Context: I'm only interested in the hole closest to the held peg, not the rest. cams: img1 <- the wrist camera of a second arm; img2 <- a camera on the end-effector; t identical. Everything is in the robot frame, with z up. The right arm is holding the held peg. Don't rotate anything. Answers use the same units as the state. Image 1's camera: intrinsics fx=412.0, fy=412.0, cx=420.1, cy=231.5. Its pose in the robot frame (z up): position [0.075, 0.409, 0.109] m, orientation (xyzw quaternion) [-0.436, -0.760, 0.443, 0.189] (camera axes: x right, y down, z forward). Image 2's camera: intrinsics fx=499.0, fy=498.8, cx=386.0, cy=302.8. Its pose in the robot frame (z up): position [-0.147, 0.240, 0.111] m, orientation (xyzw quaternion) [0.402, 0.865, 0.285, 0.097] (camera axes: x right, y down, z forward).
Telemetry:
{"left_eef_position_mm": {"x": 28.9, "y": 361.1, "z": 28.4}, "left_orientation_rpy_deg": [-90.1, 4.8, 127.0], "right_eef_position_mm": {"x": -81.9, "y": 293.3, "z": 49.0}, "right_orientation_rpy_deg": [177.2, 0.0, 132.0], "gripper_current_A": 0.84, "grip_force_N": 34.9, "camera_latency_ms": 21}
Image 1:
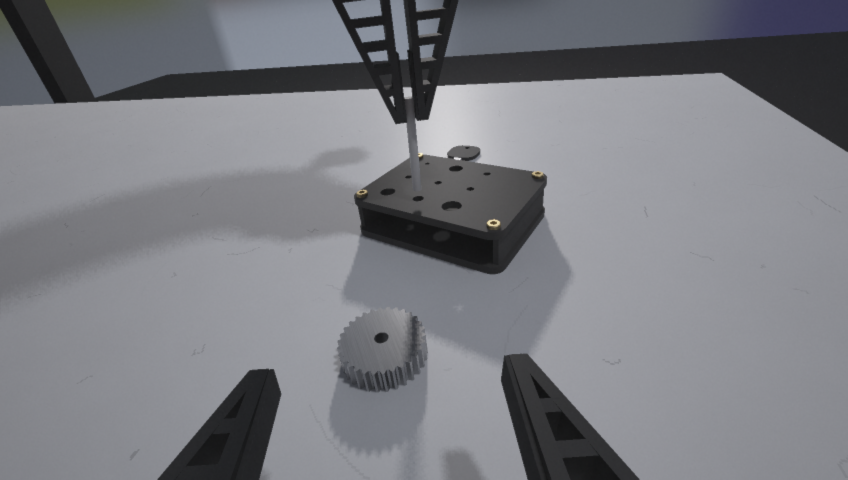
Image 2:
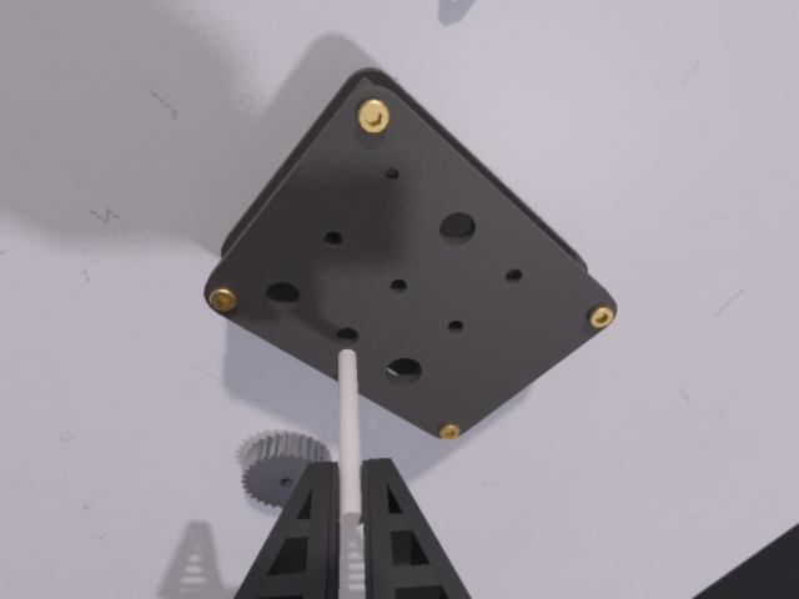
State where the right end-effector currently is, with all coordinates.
{"x": -81.9, "y": 293.3, "z": 49.0}
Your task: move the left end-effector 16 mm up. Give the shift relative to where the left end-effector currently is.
{"x": 0.0, "y": 0.0, "z": 16.0}
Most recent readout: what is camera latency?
21 ms
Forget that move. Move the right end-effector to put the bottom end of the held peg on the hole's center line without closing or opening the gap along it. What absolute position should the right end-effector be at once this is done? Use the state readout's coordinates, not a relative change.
{"x": -83.1, "y": 292.4, "z": 49.0}
